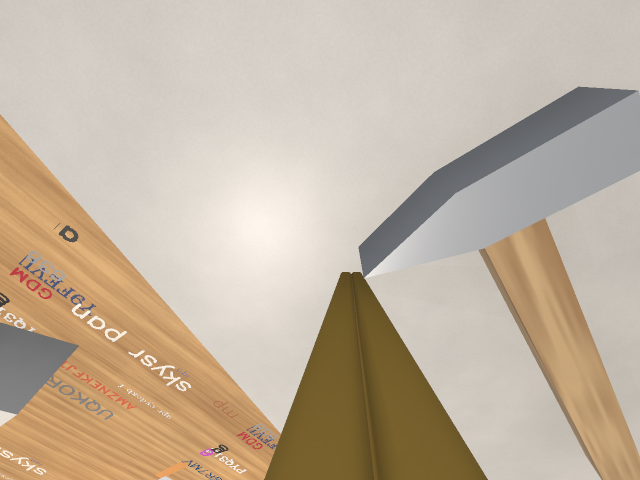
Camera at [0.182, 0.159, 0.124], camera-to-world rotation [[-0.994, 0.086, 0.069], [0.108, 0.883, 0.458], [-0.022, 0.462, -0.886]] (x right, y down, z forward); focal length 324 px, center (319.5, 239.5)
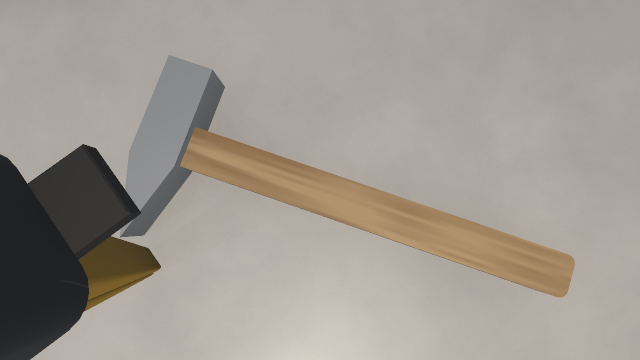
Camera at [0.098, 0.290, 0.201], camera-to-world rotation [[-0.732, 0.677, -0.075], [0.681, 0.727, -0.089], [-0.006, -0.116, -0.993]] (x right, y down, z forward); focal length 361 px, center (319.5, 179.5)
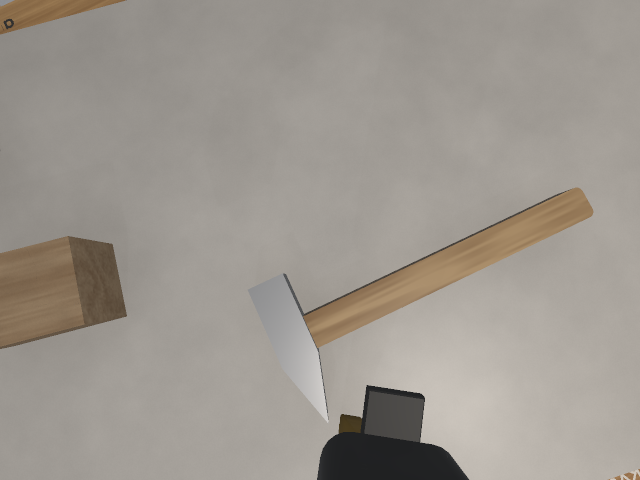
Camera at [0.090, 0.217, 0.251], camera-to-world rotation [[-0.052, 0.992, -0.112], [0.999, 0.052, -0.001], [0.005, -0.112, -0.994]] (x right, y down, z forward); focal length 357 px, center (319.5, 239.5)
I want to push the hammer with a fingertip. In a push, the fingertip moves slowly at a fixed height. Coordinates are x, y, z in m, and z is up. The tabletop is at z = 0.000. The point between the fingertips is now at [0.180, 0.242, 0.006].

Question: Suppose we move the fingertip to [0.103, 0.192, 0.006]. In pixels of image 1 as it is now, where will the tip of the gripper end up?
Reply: [560, 148]

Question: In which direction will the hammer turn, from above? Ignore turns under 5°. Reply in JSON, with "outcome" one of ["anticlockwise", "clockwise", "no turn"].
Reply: {"outcome": "clockwise"}

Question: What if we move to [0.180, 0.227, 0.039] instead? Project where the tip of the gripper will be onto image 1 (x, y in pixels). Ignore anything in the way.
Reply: [353, 302]

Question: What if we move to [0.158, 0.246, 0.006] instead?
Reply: [402, 285]
